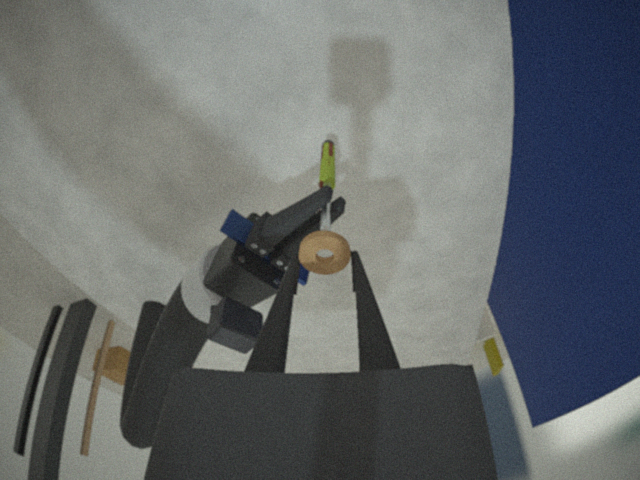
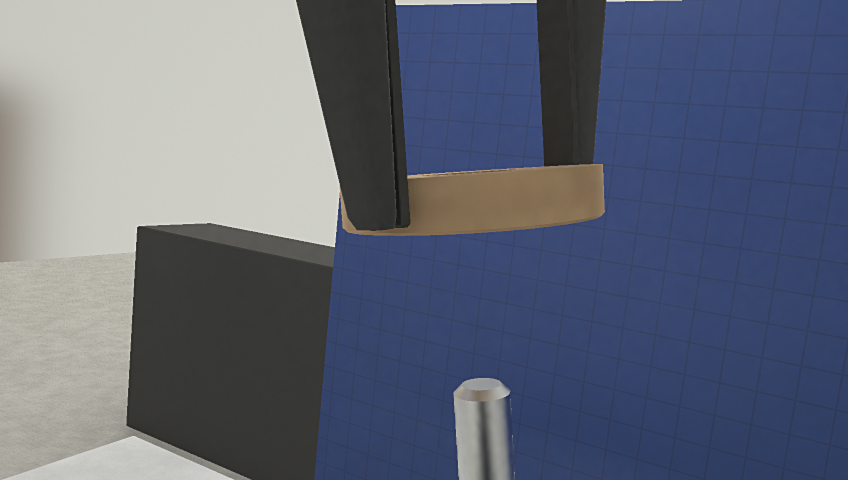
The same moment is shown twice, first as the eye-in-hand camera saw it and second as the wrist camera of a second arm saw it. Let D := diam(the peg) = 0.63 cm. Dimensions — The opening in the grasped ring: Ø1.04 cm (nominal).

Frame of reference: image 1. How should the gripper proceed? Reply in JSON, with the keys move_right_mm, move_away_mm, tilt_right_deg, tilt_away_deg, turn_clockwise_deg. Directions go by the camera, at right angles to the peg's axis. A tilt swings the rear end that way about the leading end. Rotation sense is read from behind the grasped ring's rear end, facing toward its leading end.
{"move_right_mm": -0.1, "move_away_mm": 0.1, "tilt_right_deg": 0, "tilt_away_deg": 0, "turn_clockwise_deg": 0}
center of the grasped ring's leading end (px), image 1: [325, 250]
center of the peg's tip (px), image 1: [325, 230]
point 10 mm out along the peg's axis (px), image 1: [325, 241]
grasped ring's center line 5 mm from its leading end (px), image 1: [324, 256]
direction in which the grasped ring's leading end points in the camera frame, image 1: [0.04, -0.63, 0.78]
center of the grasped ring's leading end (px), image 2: [472, 220]
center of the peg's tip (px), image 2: [481, 383]
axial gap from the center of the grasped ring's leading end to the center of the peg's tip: 0.018 m
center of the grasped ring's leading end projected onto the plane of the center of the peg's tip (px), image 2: [481, 383]
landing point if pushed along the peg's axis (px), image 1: [325, 230]
